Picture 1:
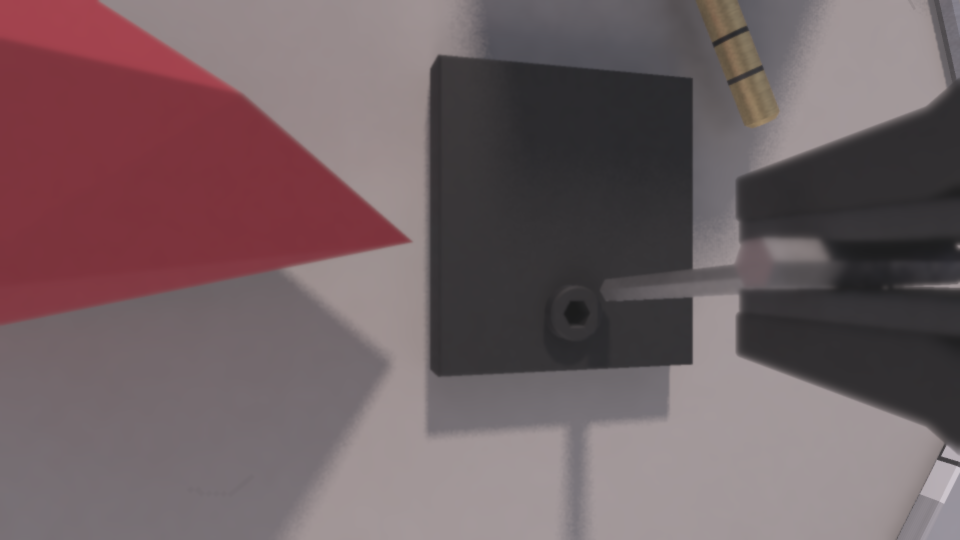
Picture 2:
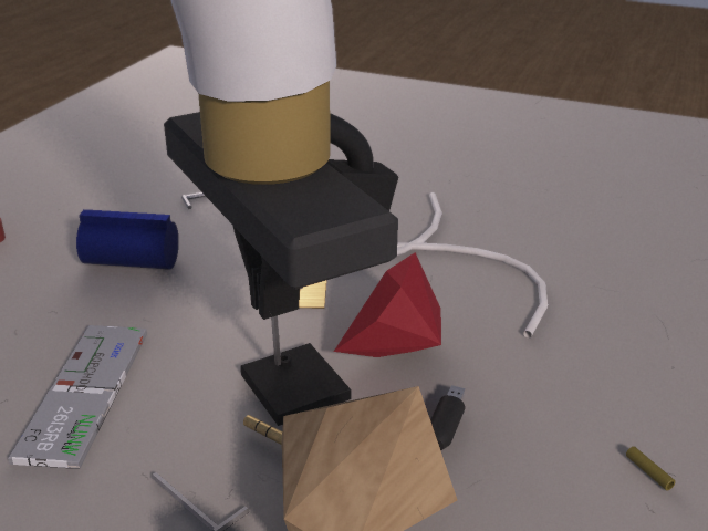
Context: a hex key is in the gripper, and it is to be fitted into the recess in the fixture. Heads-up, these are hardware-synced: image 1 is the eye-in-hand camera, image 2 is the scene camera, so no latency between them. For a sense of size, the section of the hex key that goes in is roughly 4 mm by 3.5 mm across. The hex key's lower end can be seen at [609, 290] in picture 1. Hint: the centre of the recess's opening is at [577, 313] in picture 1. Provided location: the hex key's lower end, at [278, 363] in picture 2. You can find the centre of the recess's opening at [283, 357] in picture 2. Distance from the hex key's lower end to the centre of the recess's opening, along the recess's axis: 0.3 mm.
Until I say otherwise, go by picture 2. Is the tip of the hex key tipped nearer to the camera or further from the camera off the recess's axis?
further

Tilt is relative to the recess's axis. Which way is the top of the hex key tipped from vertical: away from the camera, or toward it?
toward

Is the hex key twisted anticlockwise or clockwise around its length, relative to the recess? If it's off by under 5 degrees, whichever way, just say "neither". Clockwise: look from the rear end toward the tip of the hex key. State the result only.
neither

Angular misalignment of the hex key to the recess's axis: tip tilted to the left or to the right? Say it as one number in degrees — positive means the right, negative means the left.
+1

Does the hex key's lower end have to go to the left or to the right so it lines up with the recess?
right

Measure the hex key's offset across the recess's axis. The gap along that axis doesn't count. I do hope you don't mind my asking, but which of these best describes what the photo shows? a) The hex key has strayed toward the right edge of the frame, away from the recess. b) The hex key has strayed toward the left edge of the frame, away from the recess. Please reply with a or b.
b

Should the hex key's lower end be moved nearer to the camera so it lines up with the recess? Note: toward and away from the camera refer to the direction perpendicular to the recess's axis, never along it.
no

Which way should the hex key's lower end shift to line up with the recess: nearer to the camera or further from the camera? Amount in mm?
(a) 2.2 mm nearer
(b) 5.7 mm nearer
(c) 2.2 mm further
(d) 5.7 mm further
d

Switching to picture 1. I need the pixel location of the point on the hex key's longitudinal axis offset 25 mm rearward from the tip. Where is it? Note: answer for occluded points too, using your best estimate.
[713, 281]

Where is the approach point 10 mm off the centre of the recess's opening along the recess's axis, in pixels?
[606, 318]

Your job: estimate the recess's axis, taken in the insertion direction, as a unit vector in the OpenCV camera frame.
[-0.26, 0.00, 0.97]

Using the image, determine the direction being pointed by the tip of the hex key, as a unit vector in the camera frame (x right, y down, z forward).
[-0.31, 0.08, 0.95]

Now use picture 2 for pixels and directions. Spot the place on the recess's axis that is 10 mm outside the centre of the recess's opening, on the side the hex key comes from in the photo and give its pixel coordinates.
[283, 344]

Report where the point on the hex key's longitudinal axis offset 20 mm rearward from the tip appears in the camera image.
[276, 338]

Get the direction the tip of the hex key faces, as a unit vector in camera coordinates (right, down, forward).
[0.00, 0.80, 0.60]

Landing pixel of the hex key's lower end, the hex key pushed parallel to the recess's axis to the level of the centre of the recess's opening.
[278, 364]

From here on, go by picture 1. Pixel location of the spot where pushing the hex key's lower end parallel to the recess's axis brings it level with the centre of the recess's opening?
[608, 290]
